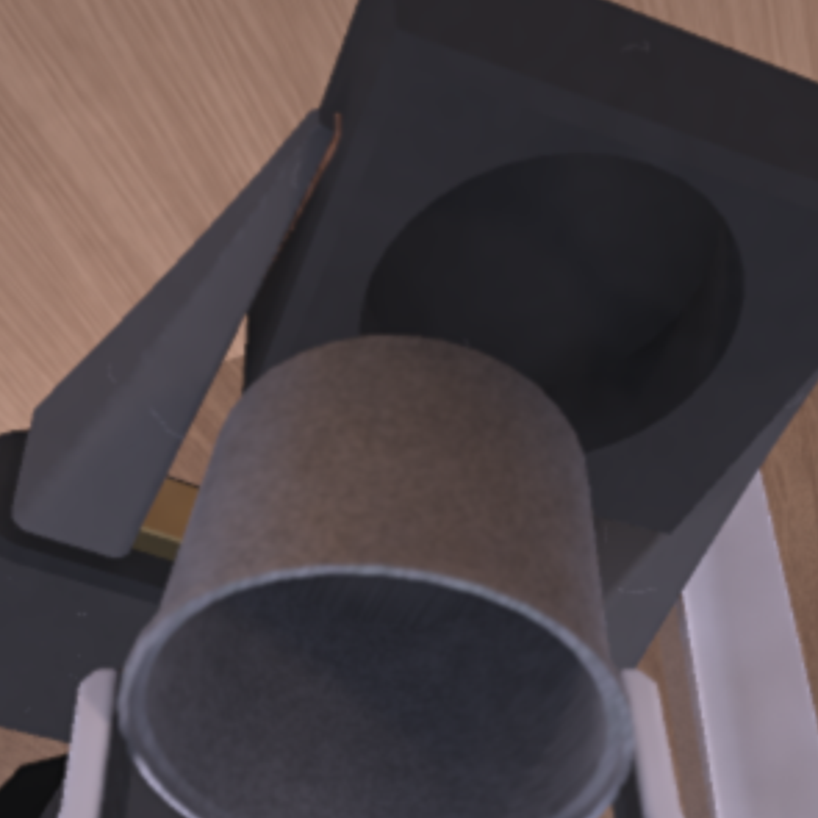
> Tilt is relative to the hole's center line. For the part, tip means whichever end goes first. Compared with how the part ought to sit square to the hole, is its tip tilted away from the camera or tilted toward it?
Away from the camera
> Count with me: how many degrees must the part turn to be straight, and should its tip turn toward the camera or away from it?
7 degrees, toward the camera.
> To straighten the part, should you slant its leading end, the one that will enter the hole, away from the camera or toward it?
toward
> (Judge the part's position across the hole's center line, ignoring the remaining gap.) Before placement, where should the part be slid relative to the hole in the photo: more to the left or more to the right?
It should be slid more to the right.
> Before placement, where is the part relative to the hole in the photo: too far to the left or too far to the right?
It's too far to the left.
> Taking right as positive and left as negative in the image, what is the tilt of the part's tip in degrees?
5°
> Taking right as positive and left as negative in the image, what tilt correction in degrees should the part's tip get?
-5°
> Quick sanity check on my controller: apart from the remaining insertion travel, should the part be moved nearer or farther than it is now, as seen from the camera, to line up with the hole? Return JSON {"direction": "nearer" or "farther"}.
{"direction": "nearer"}
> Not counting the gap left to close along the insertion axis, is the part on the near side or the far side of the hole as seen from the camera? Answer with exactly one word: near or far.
far
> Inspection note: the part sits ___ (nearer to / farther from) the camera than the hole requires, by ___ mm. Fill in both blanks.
Farther from, 5.3 mm
